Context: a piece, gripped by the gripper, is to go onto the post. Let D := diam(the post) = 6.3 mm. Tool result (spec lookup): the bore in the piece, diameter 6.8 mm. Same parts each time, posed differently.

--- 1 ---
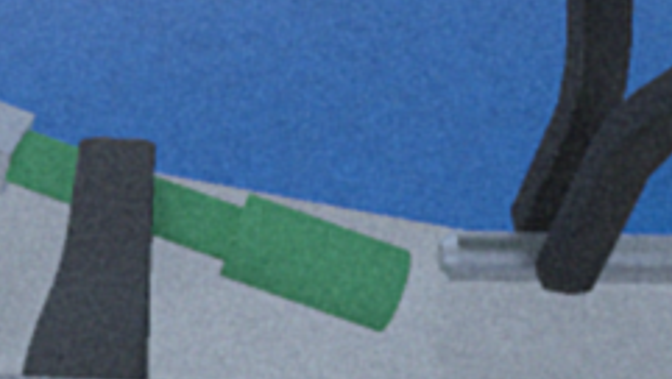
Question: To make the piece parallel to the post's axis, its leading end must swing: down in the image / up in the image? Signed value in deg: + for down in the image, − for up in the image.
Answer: -18
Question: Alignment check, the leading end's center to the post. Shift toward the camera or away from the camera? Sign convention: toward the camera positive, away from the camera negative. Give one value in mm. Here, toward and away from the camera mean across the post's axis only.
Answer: 4.1
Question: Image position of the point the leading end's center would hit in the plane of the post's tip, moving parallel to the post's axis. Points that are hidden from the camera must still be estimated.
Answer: [430, 292]

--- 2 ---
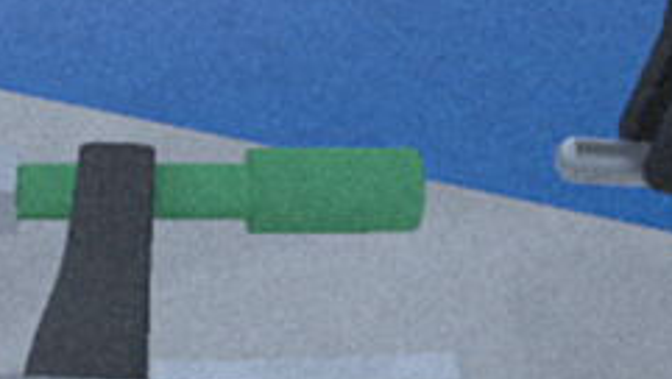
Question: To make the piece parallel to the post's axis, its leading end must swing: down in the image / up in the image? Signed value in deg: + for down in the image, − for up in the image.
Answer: 4
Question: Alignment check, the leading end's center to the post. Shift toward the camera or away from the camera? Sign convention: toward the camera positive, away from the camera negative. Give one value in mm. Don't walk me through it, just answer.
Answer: -7.1
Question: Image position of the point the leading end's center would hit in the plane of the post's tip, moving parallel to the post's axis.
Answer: [571, 201]

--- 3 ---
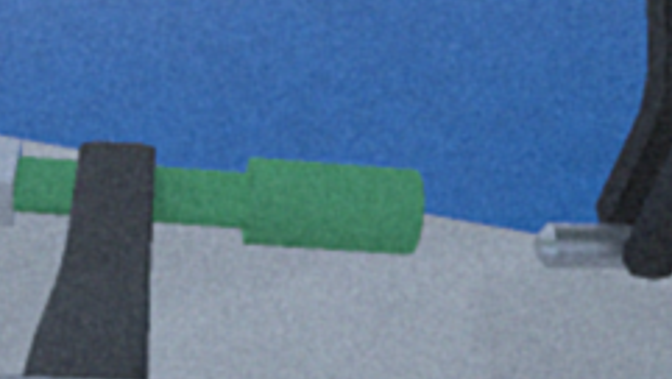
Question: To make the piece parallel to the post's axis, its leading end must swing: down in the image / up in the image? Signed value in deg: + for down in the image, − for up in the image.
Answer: -2
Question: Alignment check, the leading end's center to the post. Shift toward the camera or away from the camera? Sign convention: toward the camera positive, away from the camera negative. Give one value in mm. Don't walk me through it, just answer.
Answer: -7.1
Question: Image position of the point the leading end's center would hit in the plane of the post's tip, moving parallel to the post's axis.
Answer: [557, 216]

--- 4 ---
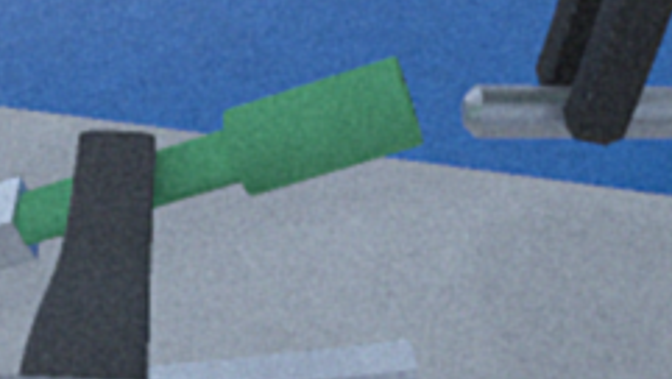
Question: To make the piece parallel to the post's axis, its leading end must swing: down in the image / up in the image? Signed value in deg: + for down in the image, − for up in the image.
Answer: 17
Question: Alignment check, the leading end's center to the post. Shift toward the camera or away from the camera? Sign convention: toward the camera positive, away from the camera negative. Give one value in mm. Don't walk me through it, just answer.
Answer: 0.5
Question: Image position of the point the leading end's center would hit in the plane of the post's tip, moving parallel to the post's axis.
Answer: [463, 100]

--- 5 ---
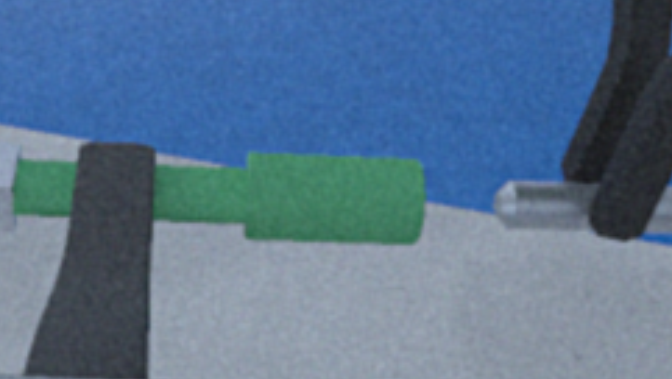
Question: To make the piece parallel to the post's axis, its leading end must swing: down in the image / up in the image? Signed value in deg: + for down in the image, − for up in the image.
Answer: 0
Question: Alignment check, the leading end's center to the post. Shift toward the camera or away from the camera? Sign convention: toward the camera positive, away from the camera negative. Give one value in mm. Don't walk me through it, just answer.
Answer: 0.0
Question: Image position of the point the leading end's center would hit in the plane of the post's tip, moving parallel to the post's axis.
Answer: [497, 204]

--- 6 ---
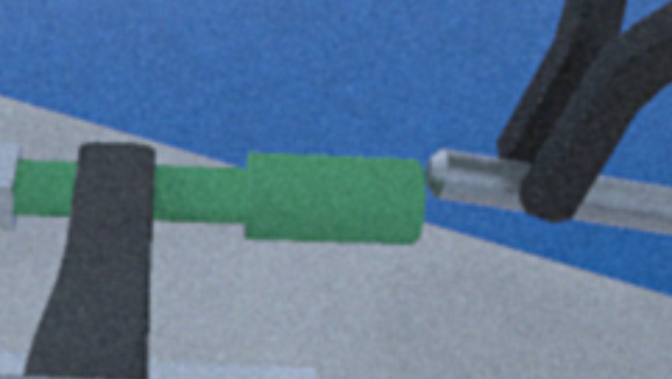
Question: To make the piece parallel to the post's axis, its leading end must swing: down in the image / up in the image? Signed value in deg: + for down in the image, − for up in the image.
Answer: 7
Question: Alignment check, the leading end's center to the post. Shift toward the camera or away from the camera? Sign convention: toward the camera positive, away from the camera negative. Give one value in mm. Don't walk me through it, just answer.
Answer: 0.5
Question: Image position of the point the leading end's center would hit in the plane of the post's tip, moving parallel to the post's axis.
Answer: [422, 203]

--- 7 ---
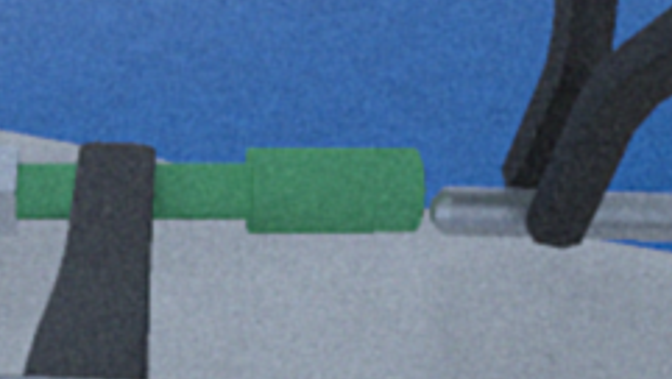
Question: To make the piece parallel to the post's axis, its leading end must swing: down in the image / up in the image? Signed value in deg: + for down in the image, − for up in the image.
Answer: 2
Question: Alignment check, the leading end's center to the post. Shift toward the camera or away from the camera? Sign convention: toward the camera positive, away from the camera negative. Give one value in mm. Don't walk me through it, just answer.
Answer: 3.1
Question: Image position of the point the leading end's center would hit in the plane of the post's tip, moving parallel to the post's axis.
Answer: [427, 190]

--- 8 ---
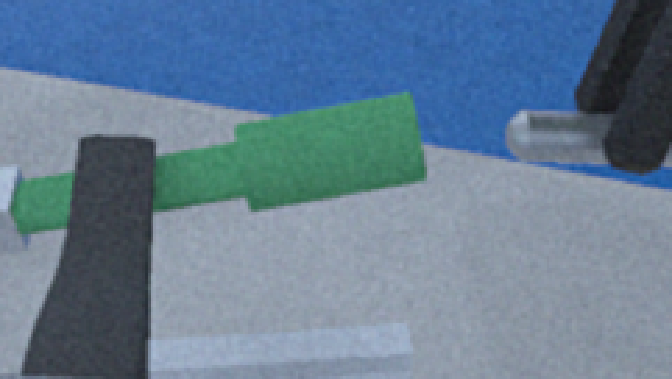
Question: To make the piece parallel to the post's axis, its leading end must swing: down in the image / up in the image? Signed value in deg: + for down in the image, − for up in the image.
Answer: 13
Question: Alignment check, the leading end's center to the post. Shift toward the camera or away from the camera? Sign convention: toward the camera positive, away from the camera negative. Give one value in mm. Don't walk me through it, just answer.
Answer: -1.7
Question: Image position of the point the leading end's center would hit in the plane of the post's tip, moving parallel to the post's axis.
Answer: [513, 140]
